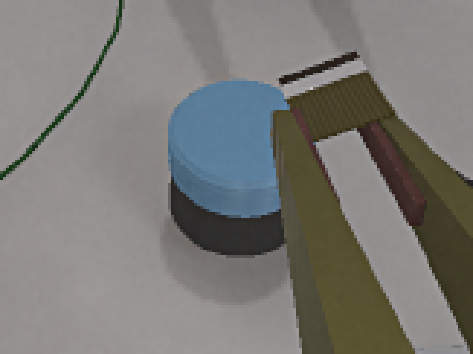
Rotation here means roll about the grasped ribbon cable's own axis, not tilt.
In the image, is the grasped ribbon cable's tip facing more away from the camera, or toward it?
away
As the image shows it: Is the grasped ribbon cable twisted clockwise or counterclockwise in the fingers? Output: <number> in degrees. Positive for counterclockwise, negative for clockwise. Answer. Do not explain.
21
